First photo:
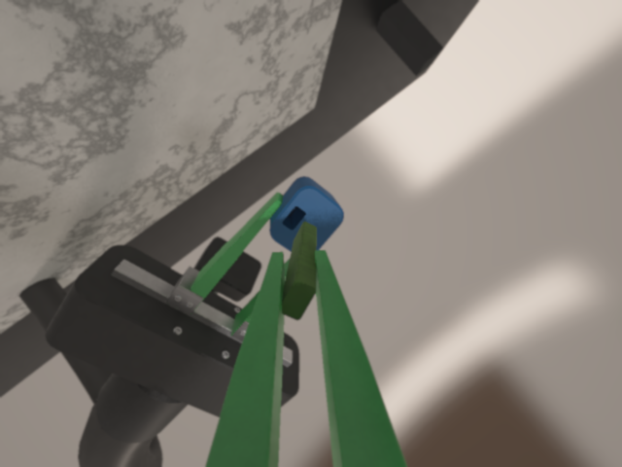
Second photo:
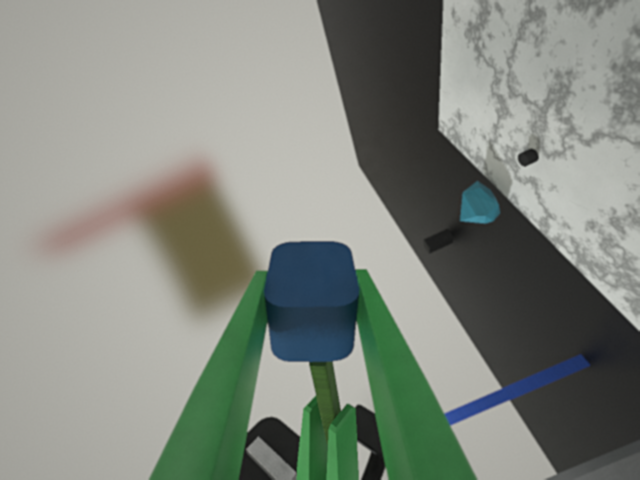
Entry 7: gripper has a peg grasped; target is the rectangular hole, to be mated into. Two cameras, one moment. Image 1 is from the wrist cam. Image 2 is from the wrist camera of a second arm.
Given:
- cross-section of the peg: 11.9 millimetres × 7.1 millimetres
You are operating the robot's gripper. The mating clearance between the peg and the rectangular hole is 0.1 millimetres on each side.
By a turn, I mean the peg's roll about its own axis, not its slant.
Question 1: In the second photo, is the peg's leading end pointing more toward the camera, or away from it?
Toward
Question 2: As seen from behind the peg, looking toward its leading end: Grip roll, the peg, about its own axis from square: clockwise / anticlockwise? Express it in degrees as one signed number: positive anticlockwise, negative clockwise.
-28
